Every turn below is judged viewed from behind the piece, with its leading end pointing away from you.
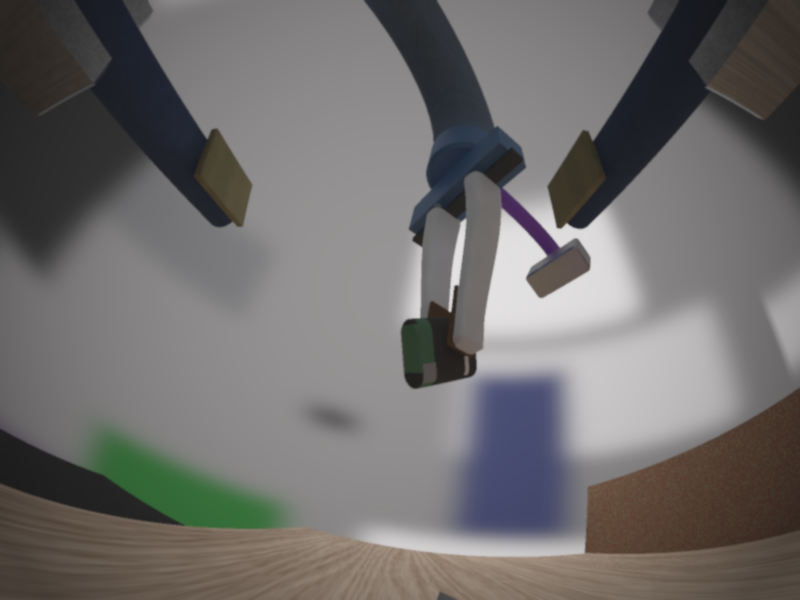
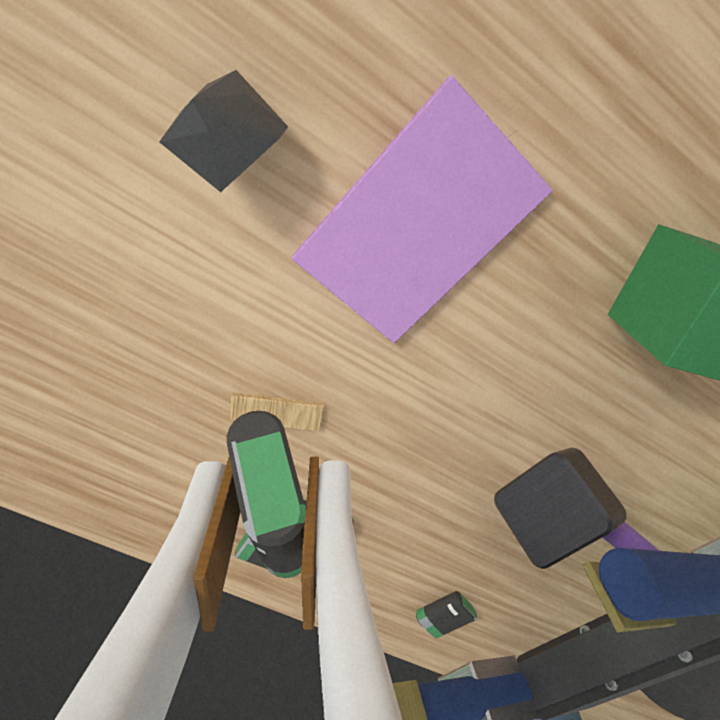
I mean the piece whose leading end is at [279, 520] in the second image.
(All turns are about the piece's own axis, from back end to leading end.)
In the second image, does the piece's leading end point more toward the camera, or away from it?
Away
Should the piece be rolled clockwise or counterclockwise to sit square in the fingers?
Clockwise
